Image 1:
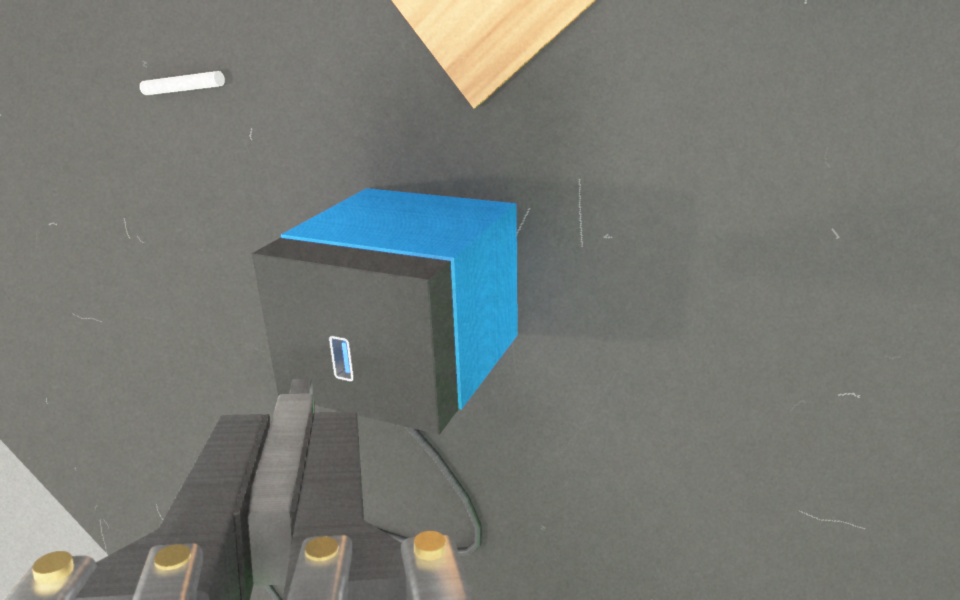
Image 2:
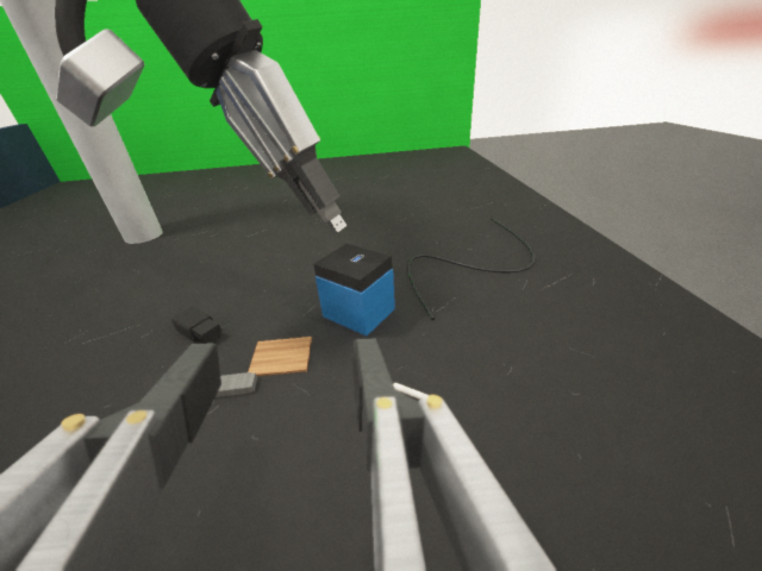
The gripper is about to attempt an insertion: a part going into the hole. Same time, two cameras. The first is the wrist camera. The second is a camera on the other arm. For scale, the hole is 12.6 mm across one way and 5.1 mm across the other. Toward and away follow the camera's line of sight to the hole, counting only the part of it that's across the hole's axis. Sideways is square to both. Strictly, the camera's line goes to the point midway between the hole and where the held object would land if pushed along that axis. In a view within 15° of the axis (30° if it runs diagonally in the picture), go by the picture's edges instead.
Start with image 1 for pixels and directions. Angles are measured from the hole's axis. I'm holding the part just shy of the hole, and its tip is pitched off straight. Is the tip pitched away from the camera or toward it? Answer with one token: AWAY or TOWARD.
AWAY
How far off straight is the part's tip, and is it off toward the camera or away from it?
28°, away from the camera
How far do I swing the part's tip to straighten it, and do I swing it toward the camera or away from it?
28°, toward the camera
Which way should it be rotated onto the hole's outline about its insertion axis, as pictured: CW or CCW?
CCW
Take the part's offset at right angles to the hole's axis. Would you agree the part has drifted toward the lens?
Yes
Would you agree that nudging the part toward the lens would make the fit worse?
Yes
